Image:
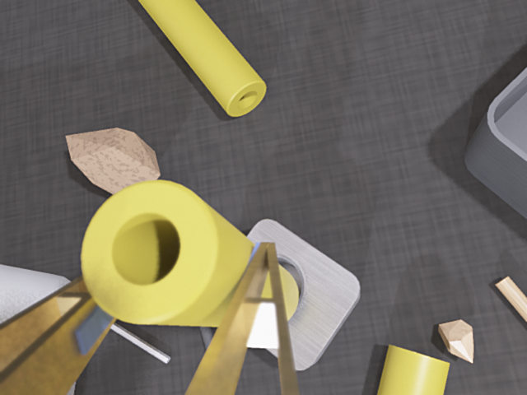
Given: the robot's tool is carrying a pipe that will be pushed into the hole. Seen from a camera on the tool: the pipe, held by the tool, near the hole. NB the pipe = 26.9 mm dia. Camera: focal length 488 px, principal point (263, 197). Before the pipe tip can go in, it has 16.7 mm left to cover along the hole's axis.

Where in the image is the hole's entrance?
(271, 285)

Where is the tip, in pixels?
(267, 295)

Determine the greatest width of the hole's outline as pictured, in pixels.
60

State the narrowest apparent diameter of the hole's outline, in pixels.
58

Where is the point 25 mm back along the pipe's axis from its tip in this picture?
(255, 291)

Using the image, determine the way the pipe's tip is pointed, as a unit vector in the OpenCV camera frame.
[0.19, 0.26, 0.95]

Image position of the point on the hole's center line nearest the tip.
(265, 282)

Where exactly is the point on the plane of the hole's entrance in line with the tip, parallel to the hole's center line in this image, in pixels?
(273, 298)

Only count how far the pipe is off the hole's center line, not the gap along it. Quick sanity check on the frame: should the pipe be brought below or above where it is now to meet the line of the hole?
Above

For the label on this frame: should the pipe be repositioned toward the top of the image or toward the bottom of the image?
Top
